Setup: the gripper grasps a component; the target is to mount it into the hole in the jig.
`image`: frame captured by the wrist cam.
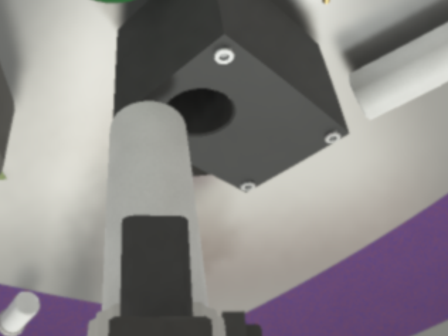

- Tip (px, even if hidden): x=147, y=130
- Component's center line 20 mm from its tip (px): x=149, y=173
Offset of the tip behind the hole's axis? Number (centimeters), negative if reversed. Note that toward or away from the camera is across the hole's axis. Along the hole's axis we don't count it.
-1.13
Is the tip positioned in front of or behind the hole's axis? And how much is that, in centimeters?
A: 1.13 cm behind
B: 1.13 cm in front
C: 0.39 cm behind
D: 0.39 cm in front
B
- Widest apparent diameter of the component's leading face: 68 px
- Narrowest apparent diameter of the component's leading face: 53 px
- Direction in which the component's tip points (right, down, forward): [-0.02, -0.63, 0.78]
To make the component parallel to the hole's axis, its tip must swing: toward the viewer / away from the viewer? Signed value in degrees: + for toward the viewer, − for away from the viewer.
+11
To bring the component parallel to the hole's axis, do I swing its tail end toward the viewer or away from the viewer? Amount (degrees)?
11 degrees away
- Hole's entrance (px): x=199, y=113
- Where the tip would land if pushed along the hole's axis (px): x=147, y=95
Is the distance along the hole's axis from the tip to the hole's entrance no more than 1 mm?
No
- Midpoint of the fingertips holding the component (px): x=152, y=252
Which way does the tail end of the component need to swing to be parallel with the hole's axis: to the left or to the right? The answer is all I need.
Left
